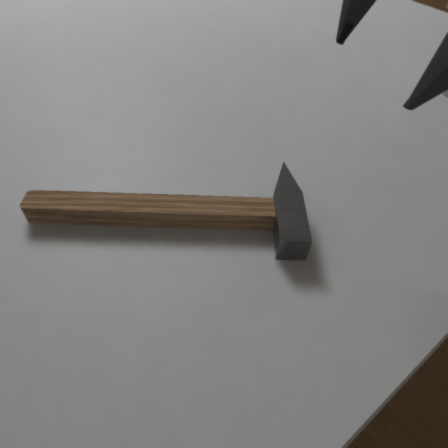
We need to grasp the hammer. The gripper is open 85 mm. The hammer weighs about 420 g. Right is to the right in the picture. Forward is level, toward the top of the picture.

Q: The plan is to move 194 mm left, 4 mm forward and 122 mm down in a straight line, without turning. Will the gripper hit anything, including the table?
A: No.
